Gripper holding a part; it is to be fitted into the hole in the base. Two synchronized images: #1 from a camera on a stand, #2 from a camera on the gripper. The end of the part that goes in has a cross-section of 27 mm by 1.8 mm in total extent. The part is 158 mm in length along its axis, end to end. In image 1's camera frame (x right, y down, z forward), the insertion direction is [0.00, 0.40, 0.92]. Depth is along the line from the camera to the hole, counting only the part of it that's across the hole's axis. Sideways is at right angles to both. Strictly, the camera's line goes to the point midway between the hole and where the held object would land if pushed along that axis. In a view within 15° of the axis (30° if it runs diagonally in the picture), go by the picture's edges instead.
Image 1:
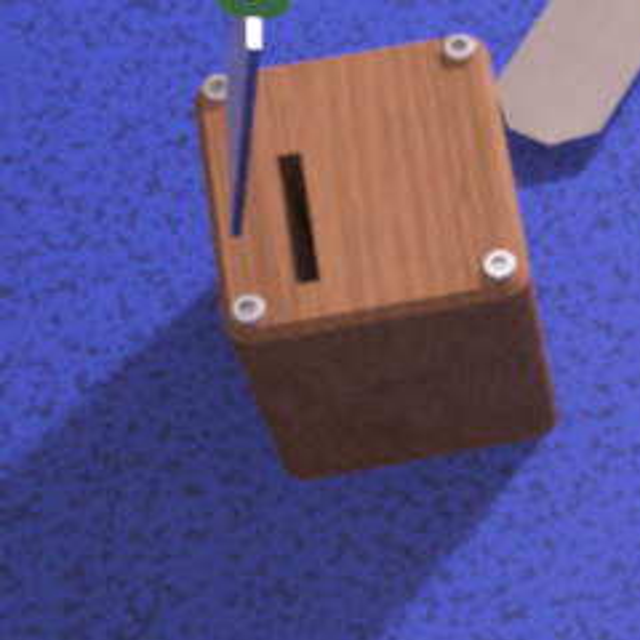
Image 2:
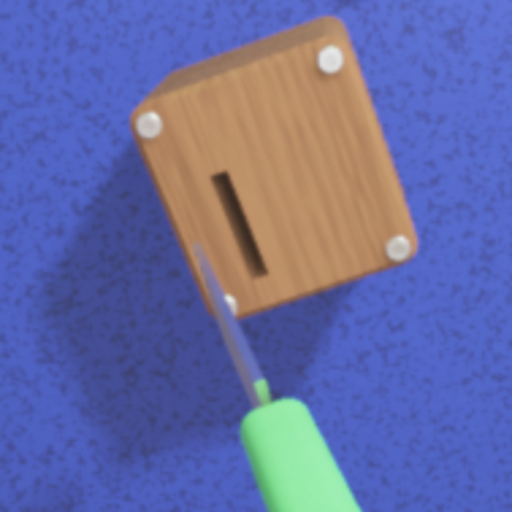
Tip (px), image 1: (231, 189)
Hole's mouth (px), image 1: (298, 217)
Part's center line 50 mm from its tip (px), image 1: (243, 51)
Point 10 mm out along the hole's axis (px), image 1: (287, 187)
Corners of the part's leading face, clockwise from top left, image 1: (227, 163), (232, 163), (235, 215), (230, 215)
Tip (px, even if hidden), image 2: (206, 279)
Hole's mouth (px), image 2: (239, 226)
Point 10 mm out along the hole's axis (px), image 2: (236, 237)
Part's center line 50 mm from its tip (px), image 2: (250, 377)
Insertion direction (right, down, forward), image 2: [0.00, -0.31, 0.95]
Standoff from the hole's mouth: 19.4 mm
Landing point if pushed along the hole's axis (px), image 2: (214, 255)
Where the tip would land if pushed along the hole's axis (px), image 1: (253, 247)
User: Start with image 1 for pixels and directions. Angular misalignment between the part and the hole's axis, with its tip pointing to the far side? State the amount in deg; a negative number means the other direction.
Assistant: +12
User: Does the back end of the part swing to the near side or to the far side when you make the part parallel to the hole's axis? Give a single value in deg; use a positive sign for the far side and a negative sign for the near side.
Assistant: +12
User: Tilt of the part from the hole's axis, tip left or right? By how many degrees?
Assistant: Left, 12 degrees
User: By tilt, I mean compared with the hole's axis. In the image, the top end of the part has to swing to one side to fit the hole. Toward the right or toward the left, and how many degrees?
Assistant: Toward the left, 12°
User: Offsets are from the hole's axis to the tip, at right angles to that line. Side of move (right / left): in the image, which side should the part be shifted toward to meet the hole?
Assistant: Right
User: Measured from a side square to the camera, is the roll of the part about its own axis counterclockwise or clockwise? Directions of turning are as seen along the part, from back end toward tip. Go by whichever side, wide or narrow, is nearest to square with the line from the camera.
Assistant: Counterclockwise
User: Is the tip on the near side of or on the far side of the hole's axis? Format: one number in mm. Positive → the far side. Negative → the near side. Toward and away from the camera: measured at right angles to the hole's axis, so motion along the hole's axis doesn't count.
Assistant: -3.5
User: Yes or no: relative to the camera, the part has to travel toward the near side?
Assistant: No
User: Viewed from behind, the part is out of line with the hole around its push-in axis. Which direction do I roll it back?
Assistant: Counterclockwise
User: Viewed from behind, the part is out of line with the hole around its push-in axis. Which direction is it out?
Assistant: Clockwise
